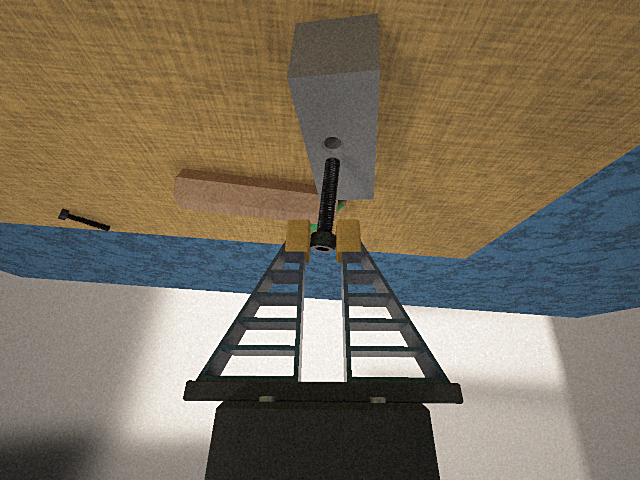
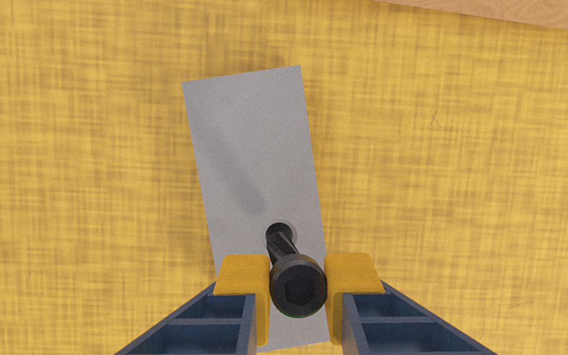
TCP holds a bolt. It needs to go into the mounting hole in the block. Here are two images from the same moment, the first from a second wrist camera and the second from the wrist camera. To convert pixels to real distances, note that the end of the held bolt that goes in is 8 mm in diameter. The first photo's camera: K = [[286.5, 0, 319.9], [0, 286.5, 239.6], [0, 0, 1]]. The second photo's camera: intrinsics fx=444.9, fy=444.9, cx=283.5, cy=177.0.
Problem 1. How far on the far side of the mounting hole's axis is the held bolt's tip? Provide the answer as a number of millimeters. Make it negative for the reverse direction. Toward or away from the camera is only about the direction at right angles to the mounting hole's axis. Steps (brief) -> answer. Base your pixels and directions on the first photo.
The first photo: tip at (332, 161), mounting hole at (332, 145)
The second photo: tip at (278, 243), mounting hole at (279, 236)
Let g be the gap along the axis, d the offset away from the first photo's camera, and s the offset to the right in the first photo
s ≈ 0.6 mm
In the first photo it looks 7.9 mm out along the axis: 0.74 g + 0.67 d = 7.9
In the second photo it looks 2.1 mm out along the axis: 0.3 g - 0.95 d - 0.11 s = 2.1
Solving: g = 9.9 mm, d = 0.8 mm
=> 0.8
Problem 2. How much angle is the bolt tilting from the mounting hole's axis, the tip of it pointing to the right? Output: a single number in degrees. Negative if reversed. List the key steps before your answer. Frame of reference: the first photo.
Tip at (332, 161)
30 mm back along its center line: (326, 214)
If it were straight, that would be at (330, 211)
The difference has a component of 3.6 px to the left
At about 2.06 px/mm, that's 3.6 / 2.06 = 1.7 mm
Its tail end leans asin(1.7 / 30) = 3° that way, so its tip points to the right
=> 3
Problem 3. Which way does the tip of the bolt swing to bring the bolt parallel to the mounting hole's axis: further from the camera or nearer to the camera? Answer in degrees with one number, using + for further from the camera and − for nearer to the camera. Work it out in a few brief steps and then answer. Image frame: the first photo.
Tip at (332, 161)
30 mm back along its center line: (326, 214)
If it were straight, that would be at (330, 211)
The difference has a component of 3.4 px further from the camera
At about 1.01 px/mm, that's 3.4 / 1.01 = 3.4 mm
Its tail end leans asin(3.4 / 30) = 7° that way, so its tip points nearer to the camera
=> 7
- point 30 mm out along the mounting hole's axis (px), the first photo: (330, 192)
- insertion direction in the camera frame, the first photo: [0.06, -0.91, 0.40]
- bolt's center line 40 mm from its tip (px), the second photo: (295, 279)
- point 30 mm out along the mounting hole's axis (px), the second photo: (283, 270)
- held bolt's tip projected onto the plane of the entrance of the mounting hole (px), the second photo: (277, 234)
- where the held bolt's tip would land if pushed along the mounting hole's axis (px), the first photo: (333, 146)
